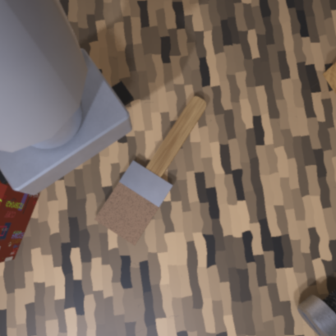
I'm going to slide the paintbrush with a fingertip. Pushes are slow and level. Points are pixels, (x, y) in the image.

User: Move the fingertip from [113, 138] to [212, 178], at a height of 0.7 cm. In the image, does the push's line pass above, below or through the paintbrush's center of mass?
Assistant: Above it

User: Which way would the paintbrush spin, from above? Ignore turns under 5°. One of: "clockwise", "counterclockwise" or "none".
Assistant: clockwise
